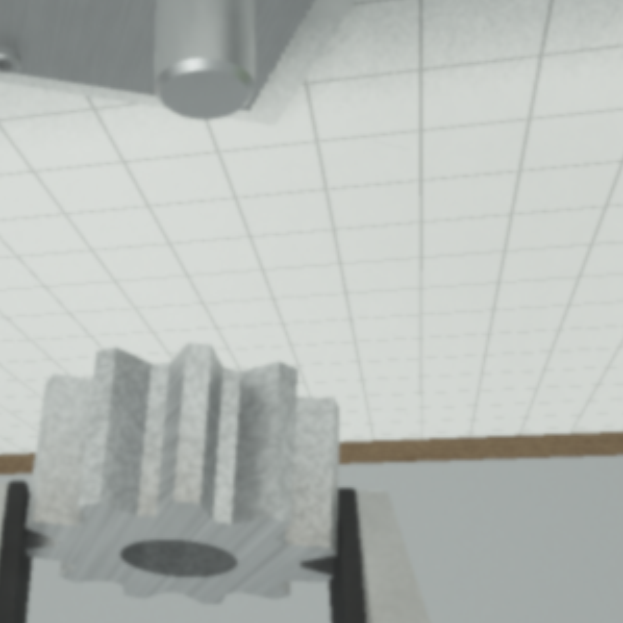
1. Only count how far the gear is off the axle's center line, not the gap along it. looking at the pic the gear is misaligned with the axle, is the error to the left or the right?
to the left

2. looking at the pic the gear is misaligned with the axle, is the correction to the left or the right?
to the right

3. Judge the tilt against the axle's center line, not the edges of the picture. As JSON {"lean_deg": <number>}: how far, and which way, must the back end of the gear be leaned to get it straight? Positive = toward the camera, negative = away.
{"lean_deg": -11}

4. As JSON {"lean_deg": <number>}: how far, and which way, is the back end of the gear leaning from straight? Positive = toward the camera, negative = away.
{"lean_deg": 11}

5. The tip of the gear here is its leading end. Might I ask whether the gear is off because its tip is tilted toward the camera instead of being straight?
No

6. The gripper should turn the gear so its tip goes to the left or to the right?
So the tip goes to the left.
